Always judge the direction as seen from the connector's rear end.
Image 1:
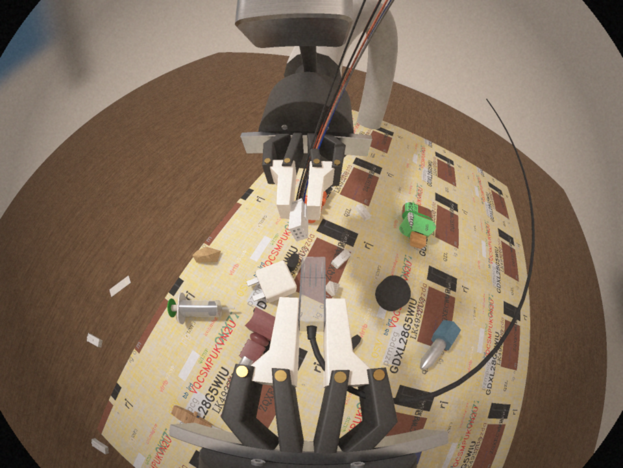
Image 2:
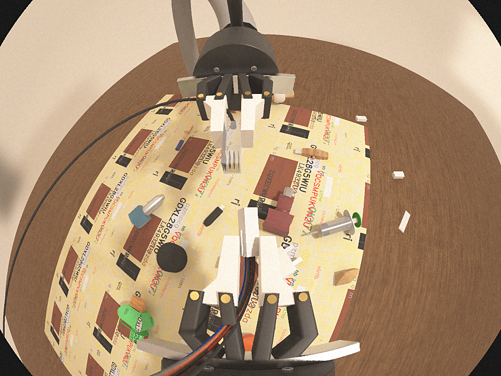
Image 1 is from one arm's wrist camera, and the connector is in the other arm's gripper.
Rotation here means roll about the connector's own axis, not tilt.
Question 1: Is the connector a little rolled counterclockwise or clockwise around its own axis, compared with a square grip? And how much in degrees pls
23 degrees clockwise
